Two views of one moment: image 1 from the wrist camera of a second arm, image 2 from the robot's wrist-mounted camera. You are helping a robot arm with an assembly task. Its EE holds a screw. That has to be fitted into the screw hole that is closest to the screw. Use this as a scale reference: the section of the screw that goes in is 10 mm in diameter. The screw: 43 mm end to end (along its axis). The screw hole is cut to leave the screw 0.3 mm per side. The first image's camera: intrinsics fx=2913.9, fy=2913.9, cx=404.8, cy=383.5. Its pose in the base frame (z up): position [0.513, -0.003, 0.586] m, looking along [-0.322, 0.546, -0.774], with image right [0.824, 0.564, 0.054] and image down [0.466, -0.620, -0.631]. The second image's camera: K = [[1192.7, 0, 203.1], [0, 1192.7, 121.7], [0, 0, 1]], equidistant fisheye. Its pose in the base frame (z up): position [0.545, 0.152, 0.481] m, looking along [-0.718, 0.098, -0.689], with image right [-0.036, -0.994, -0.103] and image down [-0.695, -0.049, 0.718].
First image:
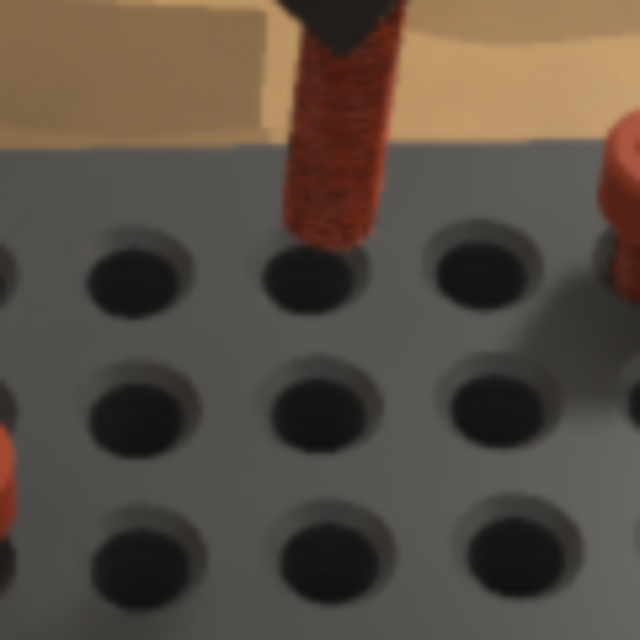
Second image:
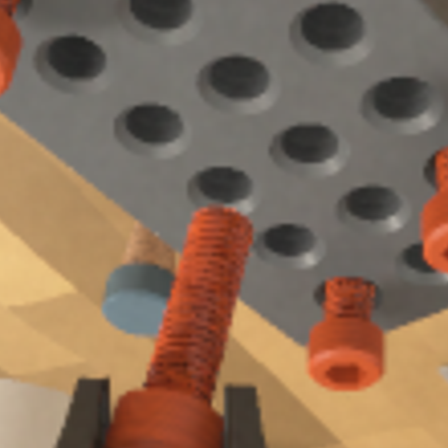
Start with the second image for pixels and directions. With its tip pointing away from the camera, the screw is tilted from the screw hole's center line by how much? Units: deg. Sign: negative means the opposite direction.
-0.9
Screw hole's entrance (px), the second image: (238, 85)
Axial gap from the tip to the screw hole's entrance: 30.9 mm
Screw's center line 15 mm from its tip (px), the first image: (342, 106)
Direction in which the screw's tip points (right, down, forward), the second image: [0.22, -0.71, 0.67]
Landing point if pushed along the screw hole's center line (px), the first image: (318, 407)
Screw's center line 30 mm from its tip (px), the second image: (178, 389)
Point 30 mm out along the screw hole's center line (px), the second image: (222, 221)
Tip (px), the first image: (327, 219)
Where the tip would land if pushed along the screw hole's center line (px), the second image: (239, 85)
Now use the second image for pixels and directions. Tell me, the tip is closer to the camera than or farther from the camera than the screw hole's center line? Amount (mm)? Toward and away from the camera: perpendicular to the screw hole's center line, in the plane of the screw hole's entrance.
Closer, 0.2 mm
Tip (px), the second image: (223, 225)
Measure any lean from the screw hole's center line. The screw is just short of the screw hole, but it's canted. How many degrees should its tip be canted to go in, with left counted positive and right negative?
+6.5°
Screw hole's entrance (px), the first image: (318, 405)
